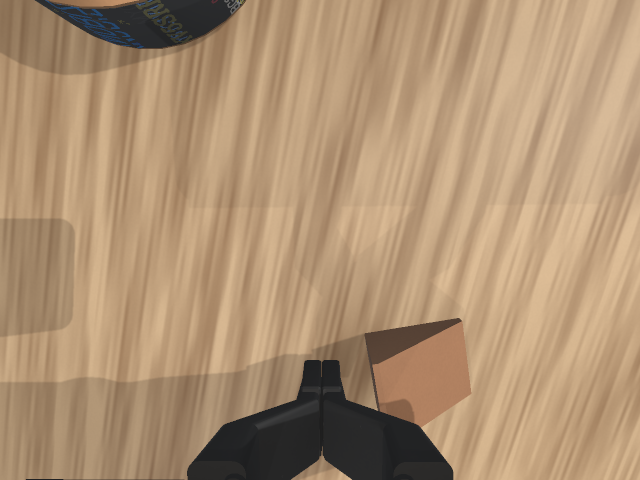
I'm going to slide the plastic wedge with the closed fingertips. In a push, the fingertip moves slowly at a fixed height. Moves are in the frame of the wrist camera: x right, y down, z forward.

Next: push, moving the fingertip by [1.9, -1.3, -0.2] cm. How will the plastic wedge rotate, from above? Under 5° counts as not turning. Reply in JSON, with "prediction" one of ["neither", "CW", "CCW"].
{"prediction": "CW"}

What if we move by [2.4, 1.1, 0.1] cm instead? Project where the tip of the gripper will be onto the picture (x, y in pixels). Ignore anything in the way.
[387, 419]

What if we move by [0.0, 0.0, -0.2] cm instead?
[322, 393]

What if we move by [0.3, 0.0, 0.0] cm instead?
[330, 390]
